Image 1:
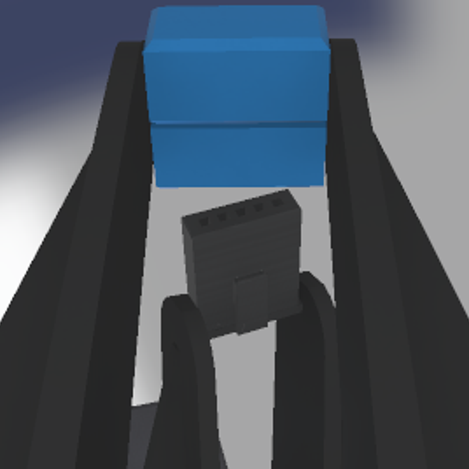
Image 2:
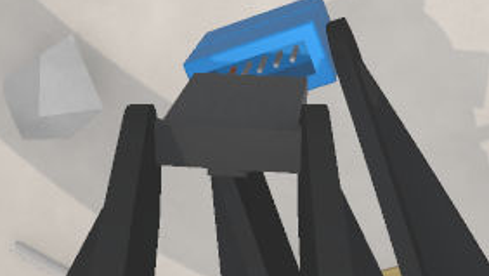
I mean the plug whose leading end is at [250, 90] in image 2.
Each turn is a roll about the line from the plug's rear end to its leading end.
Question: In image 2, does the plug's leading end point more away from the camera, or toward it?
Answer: Away
